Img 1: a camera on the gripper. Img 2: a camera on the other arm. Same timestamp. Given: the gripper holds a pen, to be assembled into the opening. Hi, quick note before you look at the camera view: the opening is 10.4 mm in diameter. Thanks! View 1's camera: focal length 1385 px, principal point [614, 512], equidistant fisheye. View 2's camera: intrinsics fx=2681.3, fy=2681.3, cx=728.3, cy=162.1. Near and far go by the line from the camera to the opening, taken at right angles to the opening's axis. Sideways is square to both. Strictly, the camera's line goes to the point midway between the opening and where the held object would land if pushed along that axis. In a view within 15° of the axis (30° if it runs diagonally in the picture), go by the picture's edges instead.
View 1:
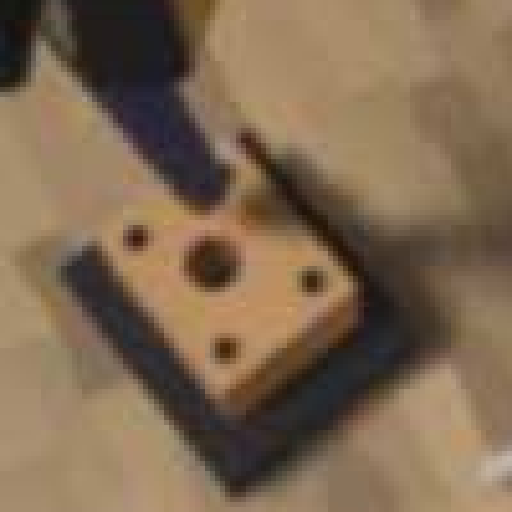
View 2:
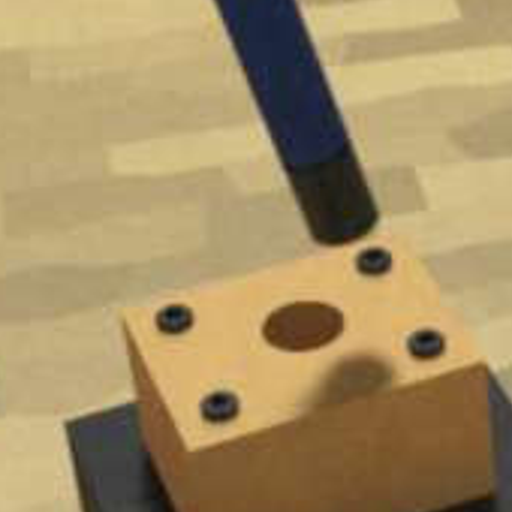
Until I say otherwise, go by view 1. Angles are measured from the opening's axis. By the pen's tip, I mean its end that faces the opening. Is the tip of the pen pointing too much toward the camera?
No
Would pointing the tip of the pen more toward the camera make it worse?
No
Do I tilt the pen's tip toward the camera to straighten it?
Yes.
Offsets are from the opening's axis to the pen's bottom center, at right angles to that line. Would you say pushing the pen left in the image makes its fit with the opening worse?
No
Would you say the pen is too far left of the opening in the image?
No
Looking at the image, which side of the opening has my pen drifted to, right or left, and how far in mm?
Right, 2 mm
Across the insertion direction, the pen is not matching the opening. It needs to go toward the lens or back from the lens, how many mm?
Toward the lens, 7 mm.
